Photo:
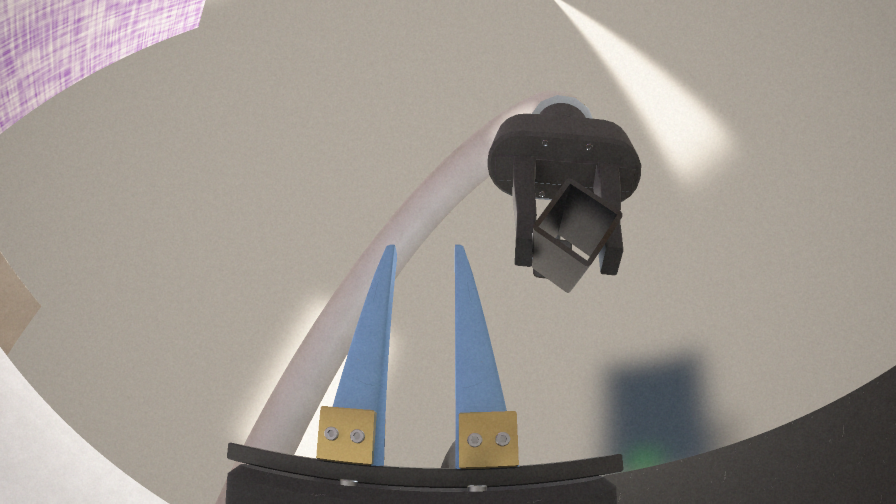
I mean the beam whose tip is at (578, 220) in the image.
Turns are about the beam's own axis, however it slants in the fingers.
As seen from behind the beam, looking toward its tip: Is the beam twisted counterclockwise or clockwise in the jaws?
Counterclockwise

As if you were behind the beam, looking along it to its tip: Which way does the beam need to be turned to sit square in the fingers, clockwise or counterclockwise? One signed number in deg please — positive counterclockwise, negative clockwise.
-30.3

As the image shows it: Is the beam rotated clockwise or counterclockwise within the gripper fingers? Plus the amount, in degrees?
30.3 degrees clockwise
